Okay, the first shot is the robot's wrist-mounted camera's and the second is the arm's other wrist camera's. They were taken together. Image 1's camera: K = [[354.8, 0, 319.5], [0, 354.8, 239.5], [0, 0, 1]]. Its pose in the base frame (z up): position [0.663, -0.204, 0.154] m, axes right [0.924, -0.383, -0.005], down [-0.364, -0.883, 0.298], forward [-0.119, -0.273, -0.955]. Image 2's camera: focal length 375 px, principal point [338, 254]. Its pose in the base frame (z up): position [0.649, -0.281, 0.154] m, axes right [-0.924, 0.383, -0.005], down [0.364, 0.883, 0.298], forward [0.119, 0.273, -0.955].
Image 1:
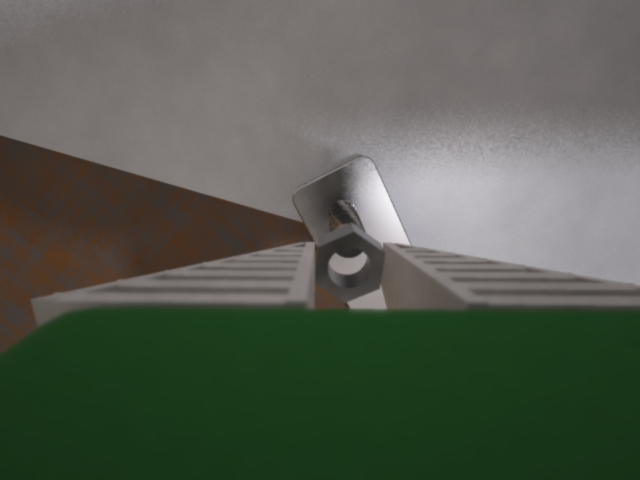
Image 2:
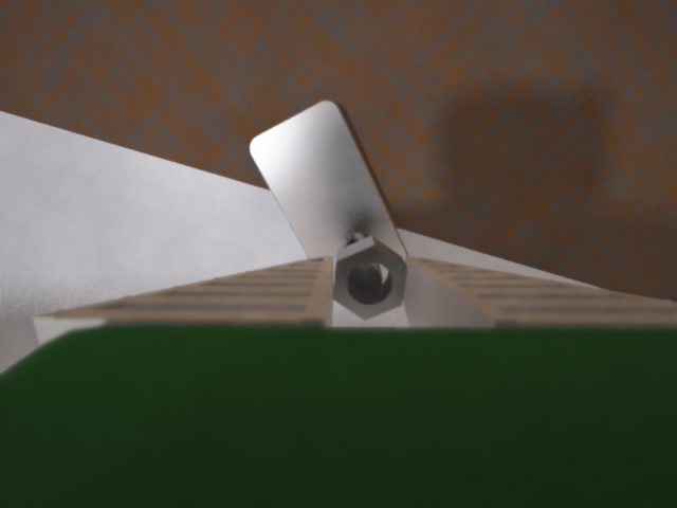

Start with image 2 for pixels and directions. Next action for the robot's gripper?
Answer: Shift the grasped workpiece 0.15 cm left and 0.40 cm away from the camera. Then guide it straight on.
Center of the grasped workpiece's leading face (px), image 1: [347, 256]
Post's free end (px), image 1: [349, 241]
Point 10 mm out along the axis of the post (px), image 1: [351, 251]
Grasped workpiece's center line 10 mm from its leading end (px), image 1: [349, 268]
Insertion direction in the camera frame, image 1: [0.01, -0.30, 0.95]
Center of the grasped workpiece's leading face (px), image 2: [367, 271]
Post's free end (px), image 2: [364, 281]
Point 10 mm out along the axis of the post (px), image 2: [366, 294]
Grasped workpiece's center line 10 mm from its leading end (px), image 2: [369, 283]
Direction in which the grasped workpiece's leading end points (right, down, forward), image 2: [0.01, -0.30, 0.95]
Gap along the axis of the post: 0.21 cm
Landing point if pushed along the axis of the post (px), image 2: [366, 268]
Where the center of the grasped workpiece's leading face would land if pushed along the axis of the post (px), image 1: [346, 254]

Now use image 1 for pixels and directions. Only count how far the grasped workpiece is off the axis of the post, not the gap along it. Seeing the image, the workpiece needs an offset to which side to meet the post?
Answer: The right

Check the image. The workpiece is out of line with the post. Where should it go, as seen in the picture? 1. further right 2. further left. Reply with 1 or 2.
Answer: 1
